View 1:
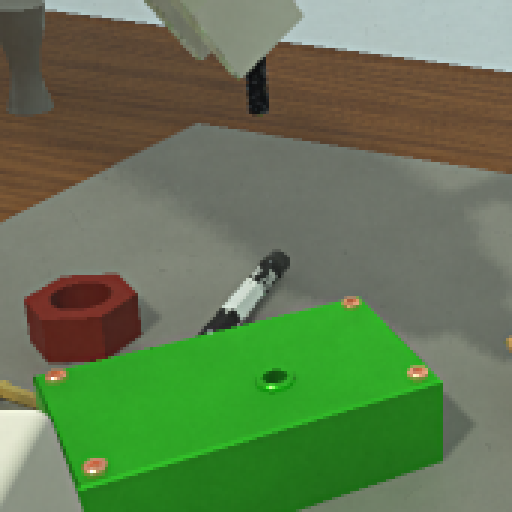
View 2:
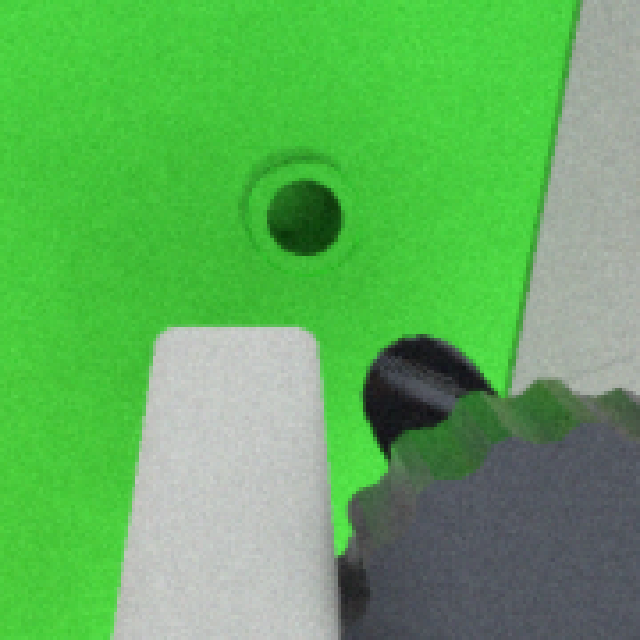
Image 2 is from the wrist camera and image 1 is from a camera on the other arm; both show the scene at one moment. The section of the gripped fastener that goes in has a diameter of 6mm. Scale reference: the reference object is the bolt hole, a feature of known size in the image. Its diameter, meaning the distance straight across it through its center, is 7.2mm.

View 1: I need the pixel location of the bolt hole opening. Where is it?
(275, 376)
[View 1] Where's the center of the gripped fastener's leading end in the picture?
(258, 111)
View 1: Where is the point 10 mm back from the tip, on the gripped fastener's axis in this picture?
(256, 74)
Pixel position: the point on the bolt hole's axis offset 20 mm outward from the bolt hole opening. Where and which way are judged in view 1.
(271, 315)
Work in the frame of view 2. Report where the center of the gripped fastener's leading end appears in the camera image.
(421, 394)
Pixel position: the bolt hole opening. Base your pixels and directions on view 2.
(304, 218)
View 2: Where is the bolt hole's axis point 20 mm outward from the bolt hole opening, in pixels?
(321, 243)
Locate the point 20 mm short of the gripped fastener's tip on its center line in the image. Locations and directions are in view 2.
(493, 510)
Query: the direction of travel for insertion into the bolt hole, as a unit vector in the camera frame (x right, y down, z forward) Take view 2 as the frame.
[0.02, 0.04, 1.00]
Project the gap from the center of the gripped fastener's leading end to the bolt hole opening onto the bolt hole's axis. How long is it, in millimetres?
80.4 mm
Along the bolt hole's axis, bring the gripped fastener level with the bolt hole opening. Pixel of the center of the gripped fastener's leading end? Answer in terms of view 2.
(306, 218)
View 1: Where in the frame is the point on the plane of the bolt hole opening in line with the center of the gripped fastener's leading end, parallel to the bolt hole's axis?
(275, 376)
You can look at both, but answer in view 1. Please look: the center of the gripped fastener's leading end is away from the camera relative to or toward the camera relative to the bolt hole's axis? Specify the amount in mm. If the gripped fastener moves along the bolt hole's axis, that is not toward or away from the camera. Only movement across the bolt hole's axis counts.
0.1 mm toward
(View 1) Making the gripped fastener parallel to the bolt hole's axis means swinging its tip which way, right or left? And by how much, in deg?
1° left
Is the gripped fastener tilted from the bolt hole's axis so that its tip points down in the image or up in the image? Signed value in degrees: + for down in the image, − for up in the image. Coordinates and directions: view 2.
-1
